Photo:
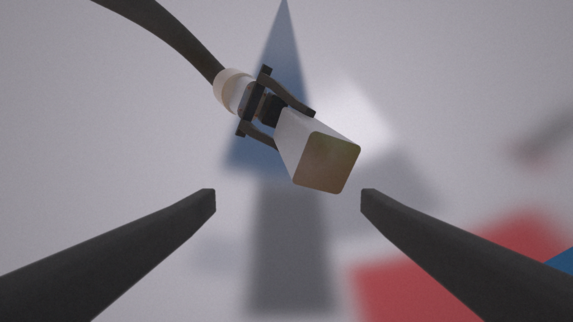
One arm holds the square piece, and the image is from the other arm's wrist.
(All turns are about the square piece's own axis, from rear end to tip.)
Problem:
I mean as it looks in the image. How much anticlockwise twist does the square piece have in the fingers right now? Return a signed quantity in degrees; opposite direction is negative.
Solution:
5.2
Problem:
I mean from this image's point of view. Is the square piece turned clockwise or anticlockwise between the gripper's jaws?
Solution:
anticlockwise
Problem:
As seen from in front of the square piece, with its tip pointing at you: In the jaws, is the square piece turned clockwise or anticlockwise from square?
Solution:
anticlockwise
